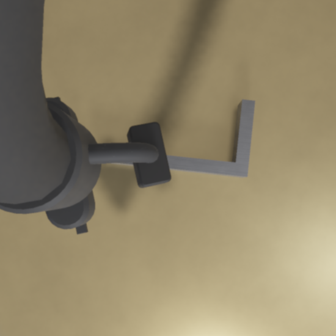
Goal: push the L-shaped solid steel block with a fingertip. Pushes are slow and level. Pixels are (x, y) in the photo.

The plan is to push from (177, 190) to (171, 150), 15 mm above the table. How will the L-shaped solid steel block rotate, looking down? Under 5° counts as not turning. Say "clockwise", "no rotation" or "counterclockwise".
clockwise
